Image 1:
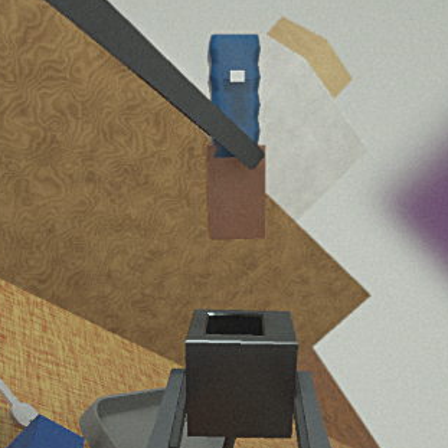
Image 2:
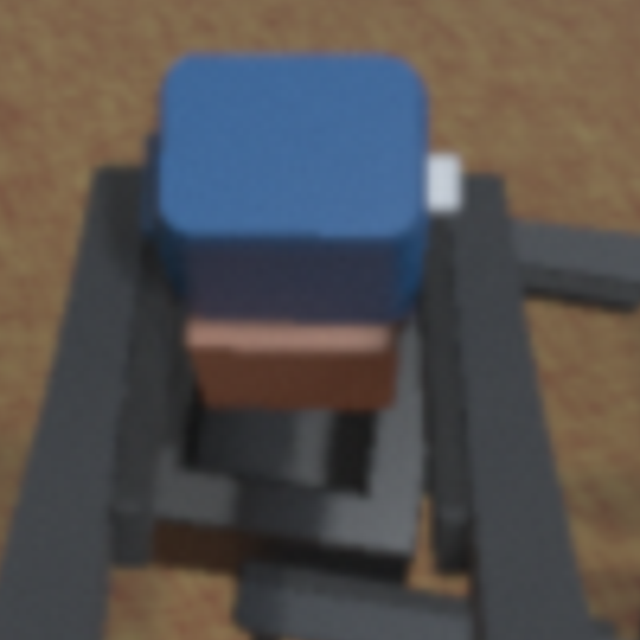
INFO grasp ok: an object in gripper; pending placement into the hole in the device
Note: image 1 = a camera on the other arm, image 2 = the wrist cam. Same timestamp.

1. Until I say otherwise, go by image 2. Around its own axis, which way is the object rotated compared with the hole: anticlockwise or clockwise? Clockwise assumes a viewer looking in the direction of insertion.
Anticlockwise
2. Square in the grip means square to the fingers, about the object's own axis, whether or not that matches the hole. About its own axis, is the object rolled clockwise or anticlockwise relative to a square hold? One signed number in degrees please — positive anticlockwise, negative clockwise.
0
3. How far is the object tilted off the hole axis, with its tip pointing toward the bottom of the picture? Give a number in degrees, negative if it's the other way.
-1
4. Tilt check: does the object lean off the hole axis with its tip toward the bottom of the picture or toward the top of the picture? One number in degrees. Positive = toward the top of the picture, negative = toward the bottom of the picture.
1
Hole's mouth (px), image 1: [234, 323]
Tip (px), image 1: [235, 234]
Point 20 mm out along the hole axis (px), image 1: [235, 264]
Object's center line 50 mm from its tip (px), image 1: [232, 47]
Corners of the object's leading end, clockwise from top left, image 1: [209, 231], [256, 229], [263, 238], [211, 240]
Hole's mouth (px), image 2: [284, 386]
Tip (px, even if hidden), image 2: [302, 319]
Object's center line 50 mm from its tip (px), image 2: [290, 151]
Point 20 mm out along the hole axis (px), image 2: [284, 339]
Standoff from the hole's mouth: 29.5 mm
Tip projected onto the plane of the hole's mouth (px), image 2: [299, 392]
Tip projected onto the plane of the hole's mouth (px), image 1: [233, 325]
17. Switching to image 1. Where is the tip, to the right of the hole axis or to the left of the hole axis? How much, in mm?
Left, 0.3 mm
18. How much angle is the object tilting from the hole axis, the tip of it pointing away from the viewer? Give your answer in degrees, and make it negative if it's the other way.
-1
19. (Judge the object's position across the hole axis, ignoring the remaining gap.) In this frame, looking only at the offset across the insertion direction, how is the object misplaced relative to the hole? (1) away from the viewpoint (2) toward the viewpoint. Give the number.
2
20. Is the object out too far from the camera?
No
